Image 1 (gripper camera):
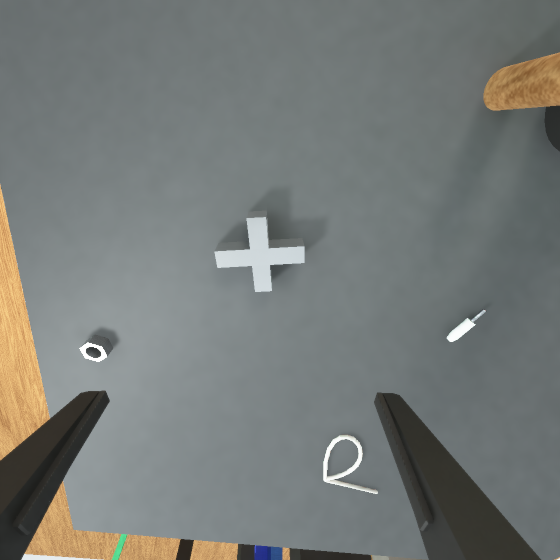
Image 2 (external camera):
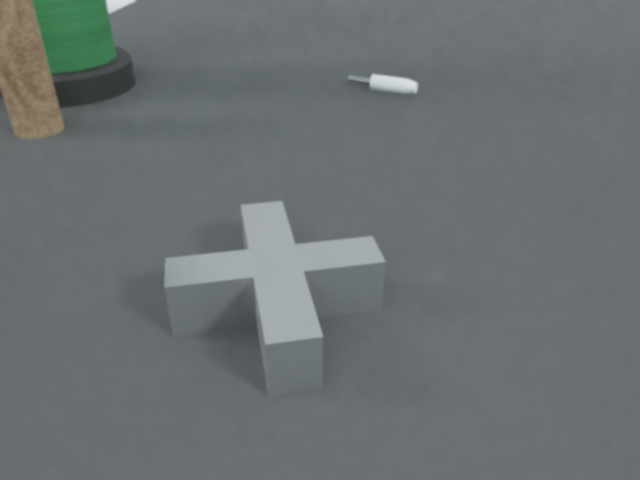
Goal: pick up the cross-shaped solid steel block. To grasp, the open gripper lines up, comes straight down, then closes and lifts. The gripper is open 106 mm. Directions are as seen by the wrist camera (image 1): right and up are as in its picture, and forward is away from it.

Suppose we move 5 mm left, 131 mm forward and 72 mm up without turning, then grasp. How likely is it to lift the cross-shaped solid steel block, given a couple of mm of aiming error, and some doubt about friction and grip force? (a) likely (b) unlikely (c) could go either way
c

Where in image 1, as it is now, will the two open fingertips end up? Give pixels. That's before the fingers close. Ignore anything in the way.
[197, 249] and [317, 252]

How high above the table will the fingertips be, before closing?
20 mm

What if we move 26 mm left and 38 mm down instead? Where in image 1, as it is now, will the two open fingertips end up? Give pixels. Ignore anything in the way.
[42, 492] and [311, 491]

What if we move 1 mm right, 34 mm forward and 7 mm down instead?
[152, 380] and [355, 381]
